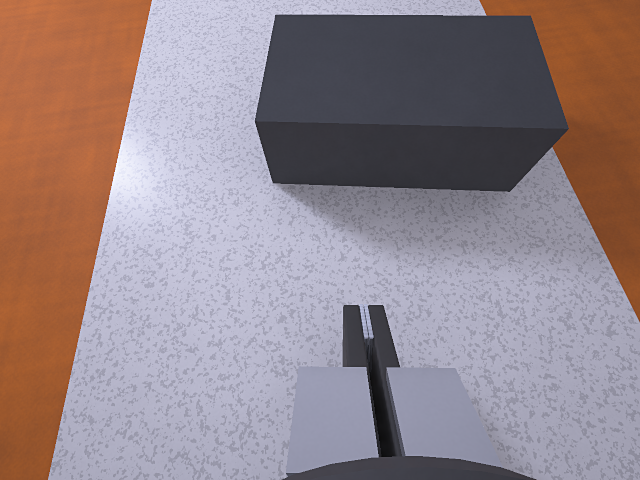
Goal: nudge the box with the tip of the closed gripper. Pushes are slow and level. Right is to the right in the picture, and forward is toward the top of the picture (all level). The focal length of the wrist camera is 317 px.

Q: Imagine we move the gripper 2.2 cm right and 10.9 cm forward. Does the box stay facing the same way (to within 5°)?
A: Yes.

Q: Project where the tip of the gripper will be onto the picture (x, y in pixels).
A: (397, 88)

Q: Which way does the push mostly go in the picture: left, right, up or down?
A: up

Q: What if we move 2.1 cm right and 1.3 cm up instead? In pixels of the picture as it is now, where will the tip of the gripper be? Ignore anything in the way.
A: (442, 326)

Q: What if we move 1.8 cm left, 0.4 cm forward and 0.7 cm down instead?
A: (307, 324)

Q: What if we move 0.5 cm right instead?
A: (376, 333)
